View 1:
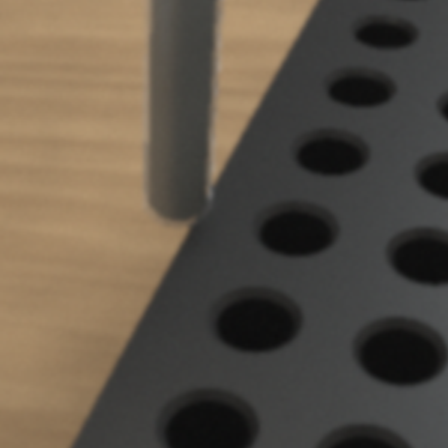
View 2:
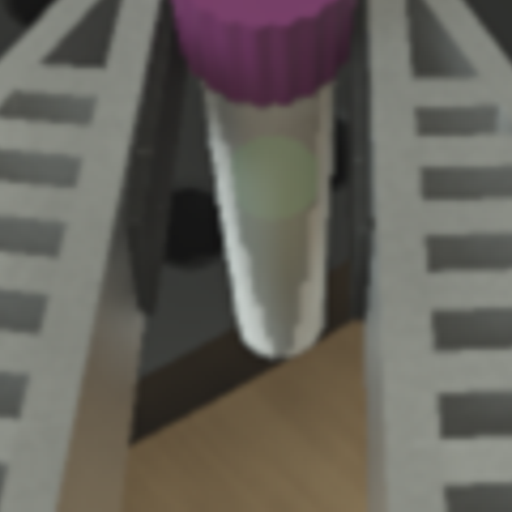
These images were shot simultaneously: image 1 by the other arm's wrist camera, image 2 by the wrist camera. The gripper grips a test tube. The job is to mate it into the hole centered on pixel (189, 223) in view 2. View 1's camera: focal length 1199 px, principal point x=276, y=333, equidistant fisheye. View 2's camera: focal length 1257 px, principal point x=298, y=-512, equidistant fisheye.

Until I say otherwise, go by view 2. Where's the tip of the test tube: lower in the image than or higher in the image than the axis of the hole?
Lower

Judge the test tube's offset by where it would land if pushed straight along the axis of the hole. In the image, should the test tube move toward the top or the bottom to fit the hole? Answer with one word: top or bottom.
top

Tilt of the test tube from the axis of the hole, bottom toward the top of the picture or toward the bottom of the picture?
Down

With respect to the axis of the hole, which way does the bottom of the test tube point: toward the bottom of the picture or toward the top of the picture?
Down
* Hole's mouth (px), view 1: x=295, y=228
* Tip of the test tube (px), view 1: x=176, y=207
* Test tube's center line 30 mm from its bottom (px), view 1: x=181, y=68
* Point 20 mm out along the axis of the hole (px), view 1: x=299, y=134
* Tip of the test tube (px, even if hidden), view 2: x=280, y=321
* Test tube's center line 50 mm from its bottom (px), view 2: x=274, y=201
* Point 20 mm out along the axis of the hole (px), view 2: x=179, y=186
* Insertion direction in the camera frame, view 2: [-0.01, 0.76, 0.65]
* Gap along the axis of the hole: 2.0 mm
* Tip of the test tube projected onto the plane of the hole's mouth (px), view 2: x=280, y=323
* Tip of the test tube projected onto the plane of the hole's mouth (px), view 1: x=177, y=215

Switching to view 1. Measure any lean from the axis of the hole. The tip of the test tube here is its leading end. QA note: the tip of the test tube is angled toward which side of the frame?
Left

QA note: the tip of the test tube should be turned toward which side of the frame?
Right
